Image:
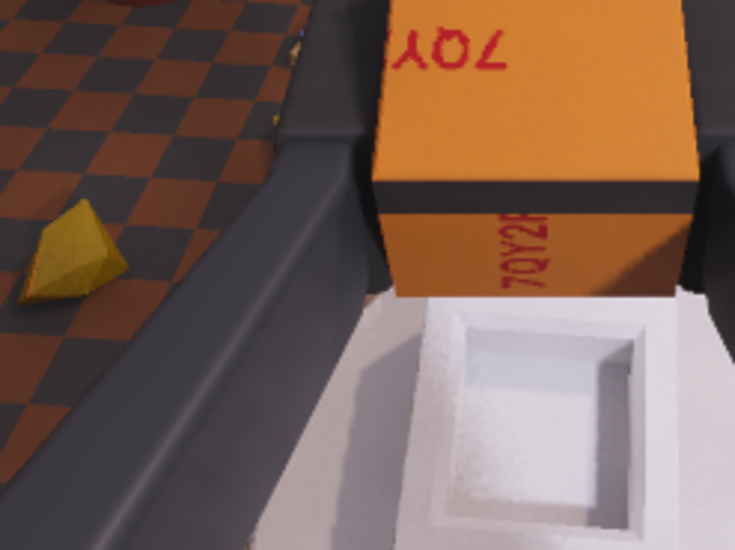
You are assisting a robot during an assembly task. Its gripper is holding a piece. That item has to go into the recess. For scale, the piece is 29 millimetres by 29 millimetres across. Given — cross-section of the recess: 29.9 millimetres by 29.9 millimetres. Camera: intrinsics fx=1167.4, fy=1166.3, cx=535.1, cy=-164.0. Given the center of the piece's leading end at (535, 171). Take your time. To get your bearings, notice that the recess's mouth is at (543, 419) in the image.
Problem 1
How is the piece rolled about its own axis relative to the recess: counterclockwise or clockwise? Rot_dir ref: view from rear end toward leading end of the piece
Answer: counterclockwise

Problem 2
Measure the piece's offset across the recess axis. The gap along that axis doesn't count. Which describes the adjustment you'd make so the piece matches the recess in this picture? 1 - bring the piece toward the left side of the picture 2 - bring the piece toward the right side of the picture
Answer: 2

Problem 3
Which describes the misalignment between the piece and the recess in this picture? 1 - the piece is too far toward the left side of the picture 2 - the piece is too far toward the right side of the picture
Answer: 1
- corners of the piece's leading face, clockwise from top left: (416, 62), (654, 62), (674, 299), (396, 299)
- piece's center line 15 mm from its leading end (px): (535, 100)
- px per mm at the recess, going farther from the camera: 6.4
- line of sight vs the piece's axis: 28.1°
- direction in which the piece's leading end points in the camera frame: [0.00, 0.70, 0.72]
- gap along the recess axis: 86.6 mm
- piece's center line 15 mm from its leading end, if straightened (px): (535, 100)
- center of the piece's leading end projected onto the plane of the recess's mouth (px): (535, 426)
